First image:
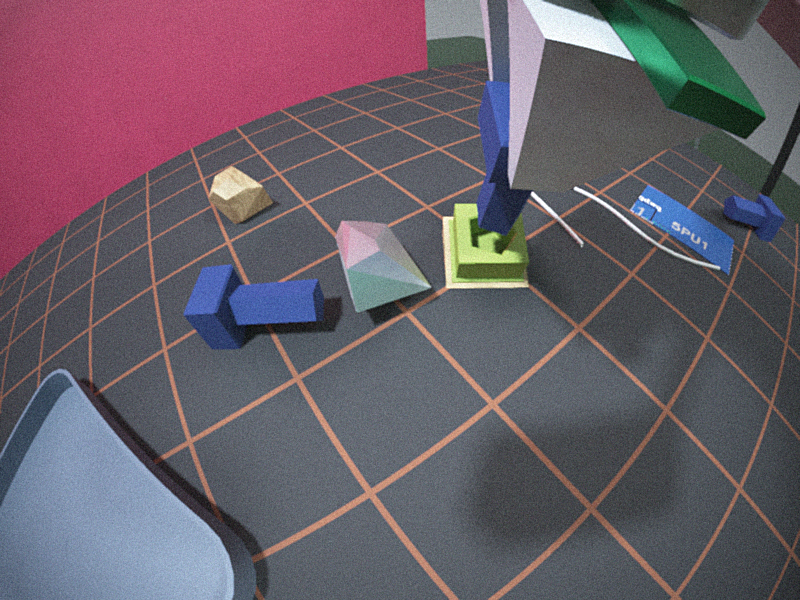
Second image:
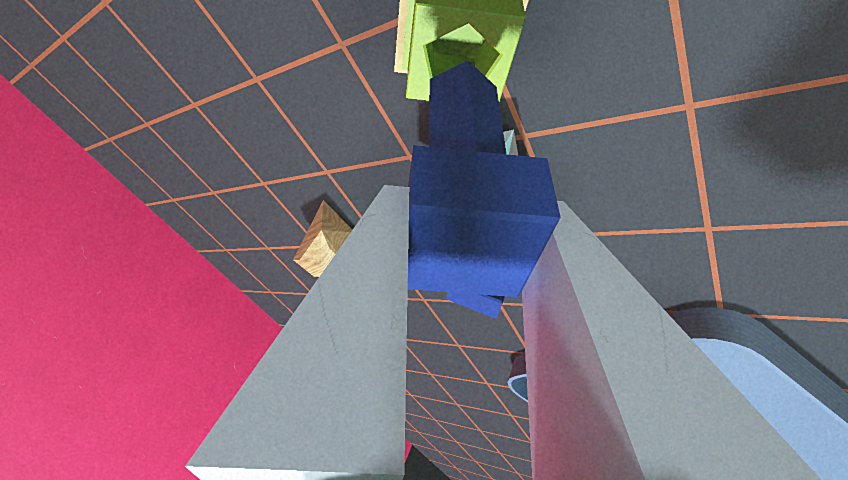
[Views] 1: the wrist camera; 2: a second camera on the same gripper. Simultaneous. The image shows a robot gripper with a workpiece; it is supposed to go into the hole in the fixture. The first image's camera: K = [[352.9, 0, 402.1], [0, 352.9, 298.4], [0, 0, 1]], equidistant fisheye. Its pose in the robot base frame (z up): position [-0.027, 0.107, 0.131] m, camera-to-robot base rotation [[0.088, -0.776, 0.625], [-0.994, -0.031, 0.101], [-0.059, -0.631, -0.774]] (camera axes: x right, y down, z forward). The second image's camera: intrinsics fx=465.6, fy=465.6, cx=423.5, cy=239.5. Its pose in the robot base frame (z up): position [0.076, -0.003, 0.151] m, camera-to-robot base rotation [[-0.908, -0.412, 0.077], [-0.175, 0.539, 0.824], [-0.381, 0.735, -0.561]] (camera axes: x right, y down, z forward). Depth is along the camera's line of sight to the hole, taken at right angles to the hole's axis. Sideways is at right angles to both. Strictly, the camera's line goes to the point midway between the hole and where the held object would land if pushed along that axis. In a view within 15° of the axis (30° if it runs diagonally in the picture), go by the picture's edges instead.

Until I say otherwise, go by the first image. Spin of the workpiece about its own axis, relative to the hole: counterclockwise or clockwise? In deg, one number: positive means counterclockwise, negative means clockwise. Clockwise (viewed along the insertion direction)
0

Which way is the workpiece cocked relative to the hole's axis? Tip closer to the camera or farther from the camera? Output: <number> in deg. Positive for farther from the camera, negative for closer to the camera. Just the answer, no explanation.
-1

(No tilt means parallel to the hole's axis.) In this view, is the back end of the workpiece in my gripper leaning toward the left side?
No

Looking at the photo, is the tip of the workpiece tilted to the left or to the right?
To the left.
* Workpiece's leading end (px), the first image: (496, 215)
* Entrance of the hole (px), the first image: (491, 231)
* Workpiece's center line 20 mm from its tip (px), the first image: (508, 188)
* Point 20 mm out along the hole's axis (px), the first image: (499, 209)
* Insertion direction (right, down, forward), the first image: [0.06, 0.30, 0.95]
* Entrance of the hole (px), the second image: (460, 61)
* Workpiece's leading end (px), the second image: (461, 92)
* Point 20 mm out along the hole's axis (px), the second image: (462, 104)
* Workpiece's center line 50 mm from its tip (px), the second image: (469, 224)
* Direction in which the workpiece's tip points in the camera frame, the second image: [0.01, -0.78, 0.62]
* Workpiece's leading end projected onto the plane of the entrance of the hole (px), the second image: (459, 62)
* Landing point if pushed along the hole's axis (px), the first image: (491, 231)
